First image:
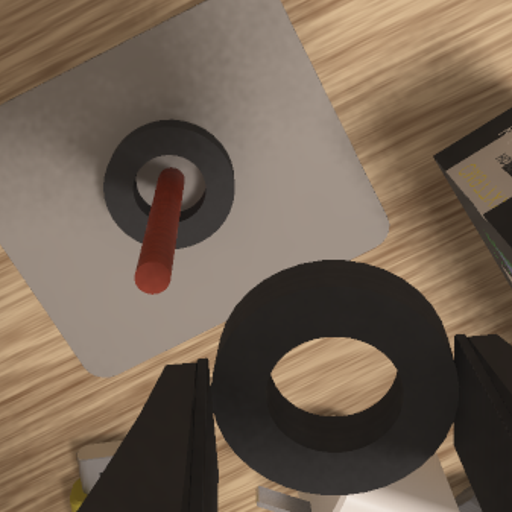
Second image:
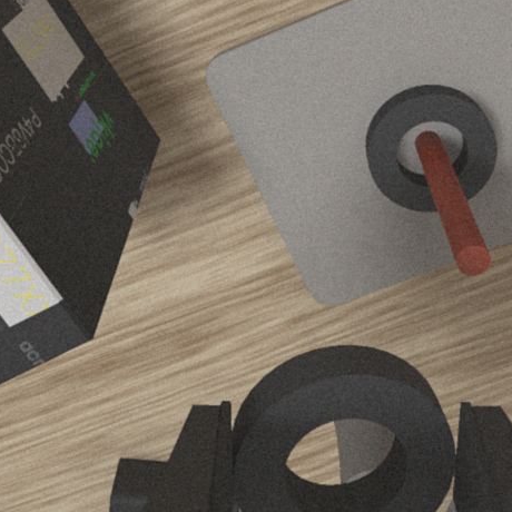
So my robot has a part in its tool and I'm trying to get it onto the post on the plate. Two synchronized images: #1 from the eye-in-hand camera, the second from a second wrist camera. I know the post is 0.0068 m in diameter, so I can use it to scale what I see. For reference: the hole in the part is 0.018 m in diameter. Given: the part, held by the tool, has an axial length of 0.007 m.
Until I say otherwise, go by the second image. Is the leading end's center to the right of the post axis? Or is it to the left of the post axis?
left

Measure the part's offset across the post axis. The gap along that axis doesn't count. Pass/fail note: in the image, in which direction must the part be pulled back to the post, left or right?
Right

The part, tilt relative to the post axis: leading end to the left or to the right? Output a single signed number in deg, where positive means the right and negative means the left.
-7

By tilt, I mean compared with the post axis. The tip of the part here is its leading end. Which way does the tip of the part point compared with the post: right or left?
Left
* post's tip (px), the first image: x=152, y=278
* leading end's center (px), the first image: x=333, y=362
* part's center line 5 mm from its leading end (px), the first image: x=334, y=384
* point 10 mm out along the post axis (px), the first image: x=147, y=303
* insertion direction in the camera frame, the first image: [-0.10, -0.28, 0.95]
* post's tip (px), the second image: x=473, y=260
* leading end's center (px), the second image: x=337, y=436
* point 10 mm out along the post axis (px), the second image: x=484, y=289
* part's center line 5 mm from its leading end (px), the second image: x=343, y=459
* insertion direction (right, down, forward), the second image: [0.01, -0.34, 0.94]
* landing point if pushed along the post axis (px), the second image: x=325, y=281
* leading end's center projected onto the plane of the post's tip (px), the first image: x=304, y=242

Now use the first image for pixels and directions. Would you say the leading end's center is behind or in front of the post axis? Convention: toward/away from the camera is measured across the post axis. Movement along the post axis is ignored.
in front

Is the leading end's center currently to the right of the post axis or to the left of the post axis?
right

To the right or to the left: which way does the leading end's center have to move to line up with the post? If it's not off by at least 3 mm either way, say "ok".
left
